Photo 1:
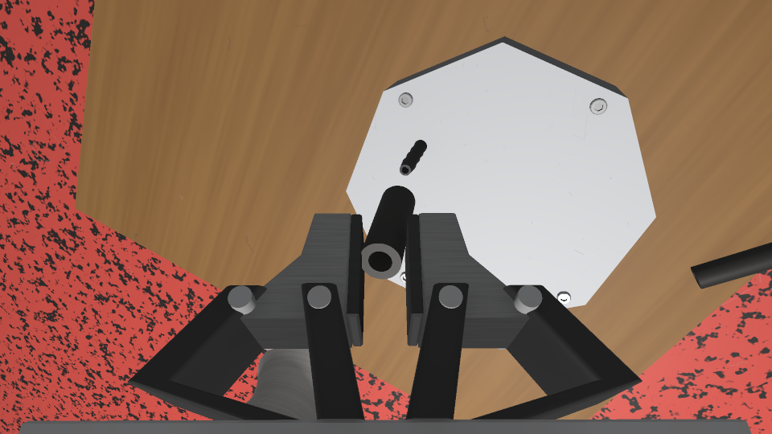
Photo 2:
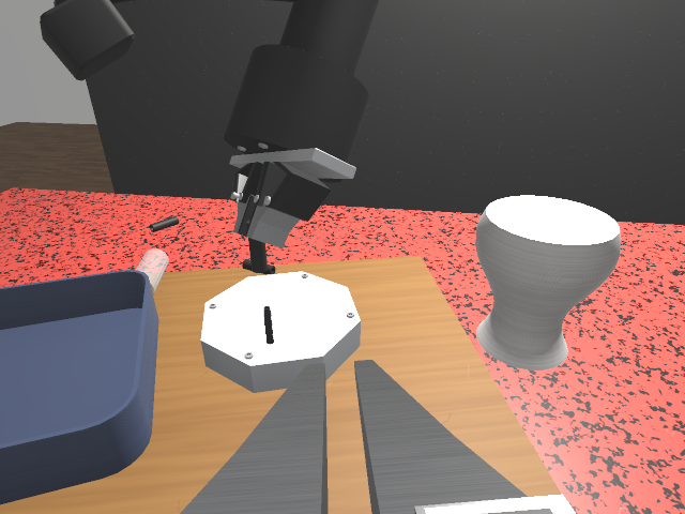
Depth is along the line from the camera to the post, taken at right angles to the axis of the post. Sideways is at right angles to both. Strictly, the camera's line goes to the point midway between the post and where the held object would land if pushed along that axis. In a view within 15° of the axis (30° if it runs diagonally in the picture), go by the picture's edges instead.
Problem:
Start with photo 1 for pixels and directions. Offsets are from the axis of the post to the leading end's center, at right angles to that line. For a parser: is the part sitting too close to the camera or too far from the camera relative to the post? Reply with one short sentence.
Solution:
It is too close to the camera.

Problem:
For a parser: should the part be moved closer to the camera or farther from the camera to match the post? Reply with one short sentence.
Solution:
It should be moved farther from the camera.

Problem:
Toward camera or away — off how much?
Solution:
2.2 mm toward the camera.

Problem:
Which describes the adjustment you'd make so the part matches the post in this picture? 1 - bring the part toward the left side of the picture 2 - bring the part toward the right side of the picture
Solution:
1

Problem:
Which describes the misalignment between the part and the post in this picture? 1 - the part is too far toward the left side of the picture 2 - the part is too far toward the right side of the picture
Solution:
2

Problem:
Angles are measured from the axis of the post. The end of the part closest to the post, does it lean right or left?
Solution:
It leans left.
